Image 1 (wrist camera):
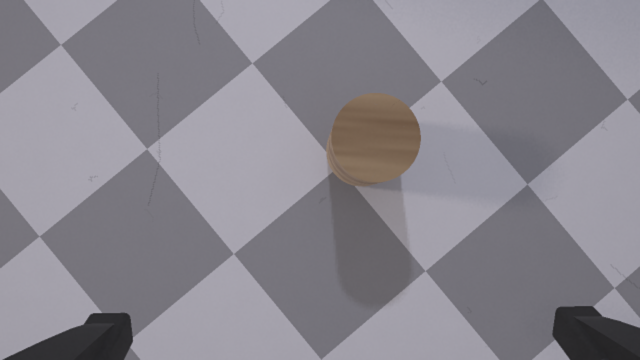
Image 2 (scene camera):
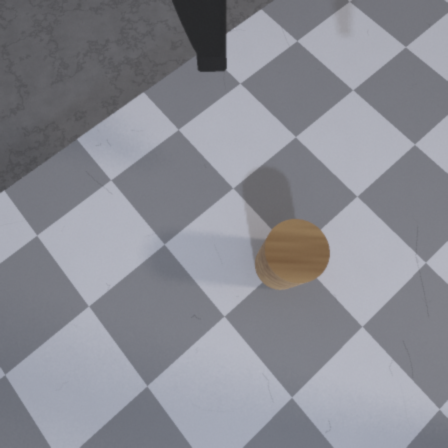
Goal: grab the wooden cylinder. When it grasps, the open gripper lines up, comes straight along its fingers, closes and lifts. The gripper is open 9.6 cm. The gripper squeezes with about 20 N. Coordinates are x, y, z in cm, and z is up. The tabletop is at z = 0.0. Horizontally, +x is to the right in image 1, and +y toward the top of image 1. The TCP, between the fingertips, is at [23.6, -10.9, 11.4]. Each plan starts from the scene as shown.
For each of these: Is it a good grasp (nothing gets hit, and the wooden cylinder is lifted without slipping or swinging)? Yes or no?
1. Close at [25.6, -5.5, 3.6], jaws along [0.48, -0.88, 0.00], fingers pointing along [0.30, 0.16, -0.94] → Yes
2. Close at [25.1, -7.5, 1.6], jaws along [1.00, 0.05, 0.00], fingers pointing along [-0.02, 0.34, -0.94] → No
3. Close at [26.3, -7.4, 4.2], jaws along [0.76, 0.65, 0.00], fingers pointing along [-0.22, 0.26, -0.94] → No
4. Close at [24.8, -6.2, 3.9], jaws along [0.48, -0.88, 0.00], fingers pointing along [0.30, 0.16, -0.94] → Yes
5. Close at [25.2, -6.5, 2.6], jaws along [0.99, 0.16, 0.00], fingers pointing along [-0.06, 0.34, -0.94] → Yes
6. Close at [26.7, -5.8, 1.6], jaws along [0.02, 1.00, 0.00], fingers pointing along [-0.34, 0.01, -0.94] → No
